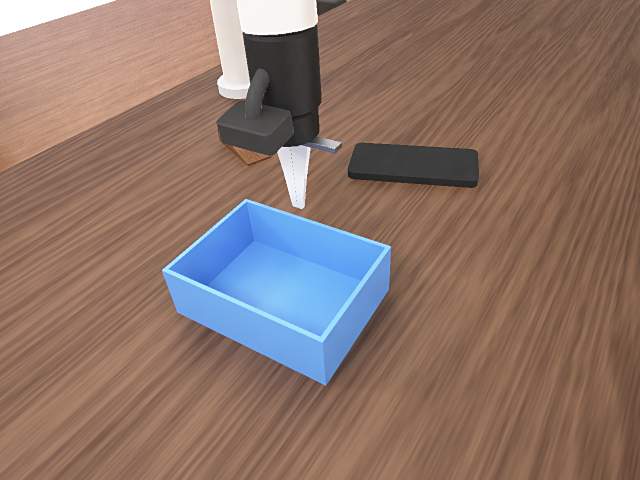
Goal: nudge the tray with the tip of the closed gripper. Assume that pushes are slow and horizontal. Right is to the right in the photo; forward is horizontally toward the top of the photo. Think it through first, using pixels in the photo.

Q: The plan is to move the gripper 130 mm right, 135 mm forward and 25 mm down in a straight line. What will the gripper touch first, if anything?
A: Path of the gripper's tip: (298, 206) to (399, 158)
Height above the table: 29 mm to 4 mm
After 143 mm, a finger hits the phone at (374, 168).
Answer: The phone
